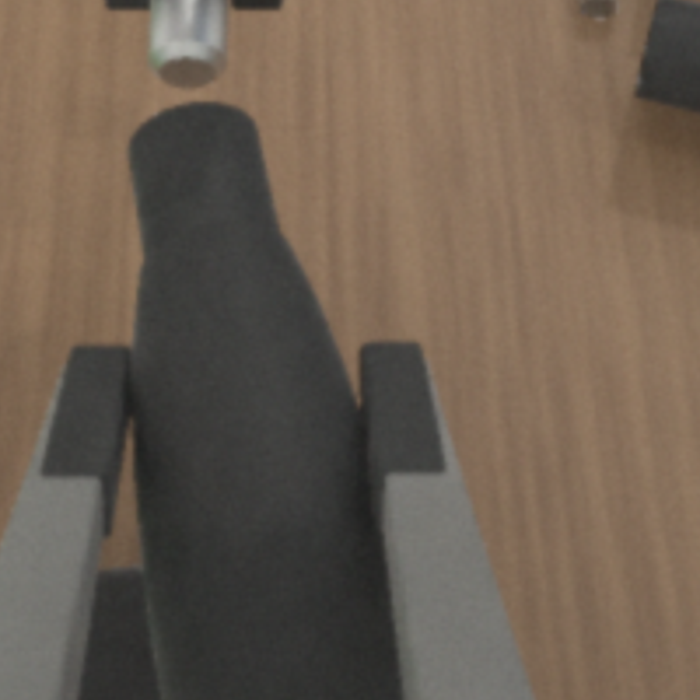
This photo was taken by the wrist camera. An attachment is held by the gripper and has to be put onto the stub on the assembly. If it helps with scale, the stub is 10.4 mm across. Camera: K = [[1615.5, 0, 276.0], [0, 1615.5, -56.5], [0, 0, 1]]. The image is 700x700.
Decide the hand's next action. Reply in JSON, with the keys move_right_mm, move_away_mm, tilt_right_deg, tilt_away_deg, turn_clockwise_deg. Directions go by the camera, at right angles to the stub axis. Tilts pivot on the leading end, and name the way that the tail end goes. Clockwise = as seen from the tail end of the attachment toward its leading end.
{"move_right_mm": -1.2, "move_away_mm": -2.5, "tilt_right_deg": -10, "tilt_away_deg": 7, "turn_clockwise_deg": 0}
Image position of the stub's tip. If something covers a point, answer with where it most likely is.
(186, 73)
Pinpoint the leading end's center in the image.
(193, 142)
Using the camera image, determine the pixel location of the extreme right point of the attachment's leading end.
(258, 135)
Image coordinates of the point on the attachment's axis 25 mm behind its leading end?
(224, 312)
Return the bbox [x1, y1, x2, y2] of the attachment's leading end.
[127, 99, 257, 182]
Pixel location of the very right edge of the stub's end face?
(215, 74)
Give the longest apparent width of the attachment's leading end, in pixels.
132 px
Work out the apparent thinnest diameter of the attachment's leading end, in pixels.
81 px
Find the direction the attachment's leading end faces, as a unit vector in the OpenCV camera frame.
[-0.18, -0.70, 0.69]
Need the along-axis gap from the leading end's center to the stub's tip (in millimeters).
8.7 mm
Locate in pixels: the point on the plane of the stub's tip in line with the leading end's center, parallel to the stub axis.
(195, 84)
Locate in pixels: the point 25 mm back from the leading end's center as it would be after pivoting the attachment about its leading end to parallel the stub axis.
(185, 327)
